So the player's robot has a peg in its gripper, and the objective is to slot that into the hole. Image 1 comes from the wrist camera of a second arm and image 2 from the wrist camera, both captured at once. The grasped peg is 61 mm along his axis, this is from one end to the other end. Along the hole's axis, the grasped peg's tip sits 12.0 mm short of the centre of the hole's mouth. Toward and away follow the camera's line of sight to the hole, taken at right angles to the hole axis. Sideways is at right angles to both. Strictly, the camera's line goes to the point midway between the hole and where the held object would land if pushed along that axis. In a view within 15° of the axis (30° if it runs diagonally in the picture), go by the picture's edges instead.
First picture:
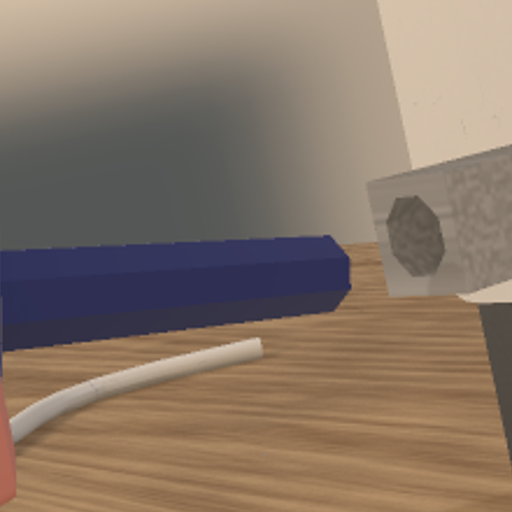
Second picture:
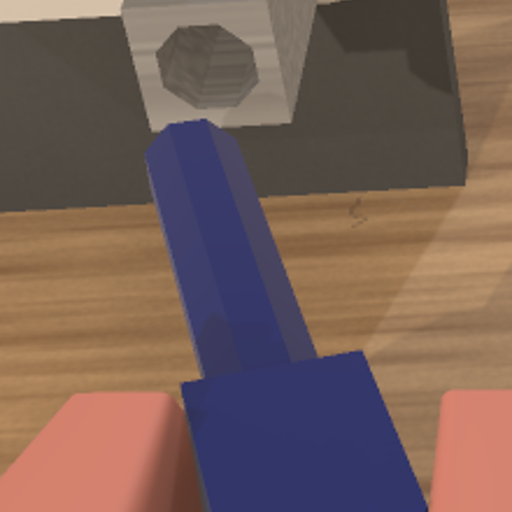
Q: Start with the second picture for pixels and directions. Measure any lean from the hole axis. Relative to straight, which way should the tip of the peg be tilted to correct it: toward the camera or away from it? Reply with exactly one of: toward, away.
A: toward
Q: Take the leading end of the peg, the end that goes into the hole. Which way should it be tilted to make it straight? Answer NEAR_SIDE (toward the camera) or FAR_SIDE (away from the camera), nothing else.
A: NEAR_SIDE
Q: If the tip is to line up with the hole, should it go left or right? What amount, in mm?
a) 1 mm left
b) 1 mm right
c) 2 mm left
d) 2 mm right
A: a
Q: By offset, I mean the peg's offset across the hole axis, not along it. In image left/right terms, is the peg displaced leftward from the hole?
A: No
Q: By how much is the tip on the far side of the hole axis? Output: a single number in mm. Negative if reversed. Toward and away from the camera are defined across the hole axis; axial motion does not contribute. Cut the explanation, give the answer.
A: 0
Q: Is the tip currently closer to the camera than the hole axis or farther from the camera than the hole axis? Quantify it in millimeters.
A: 0 mm
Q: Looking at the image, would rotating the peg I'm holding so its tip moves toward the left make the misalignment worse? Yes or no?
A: Yes
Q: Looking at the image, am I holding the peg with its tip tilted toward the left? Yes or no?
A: Yes
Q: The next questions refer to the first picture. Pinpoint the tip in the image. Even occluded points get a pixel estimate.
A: [322, 273]
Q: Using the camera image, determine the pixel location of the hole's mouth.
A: [415, 236]
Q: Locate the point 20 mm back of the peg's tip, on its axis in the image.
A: [176, 285]
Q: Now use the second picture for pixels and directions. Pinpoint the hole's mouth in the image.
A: [207, 67]
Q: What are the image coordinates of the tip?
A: [192, 160]
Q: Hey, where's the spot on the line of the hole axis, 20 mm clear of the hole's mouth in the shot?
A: [166, 215]
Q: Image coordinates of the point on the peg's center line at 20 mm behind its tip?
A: [228, 273]
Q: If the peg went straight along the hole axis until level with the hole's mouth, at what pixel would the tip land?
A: [215, 74]
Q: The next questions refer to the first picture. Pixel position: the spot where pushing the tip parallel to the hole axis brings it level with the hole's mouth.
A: [420, 243]
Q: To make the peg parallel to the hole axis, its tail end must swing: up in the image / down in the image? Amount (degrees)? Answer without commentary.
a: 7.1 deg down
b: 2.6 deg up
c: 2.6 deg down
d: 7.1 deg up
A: a
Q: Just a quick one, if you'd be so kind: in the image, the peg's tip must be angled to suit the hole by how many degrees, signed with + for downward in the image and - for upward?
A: -7.1°
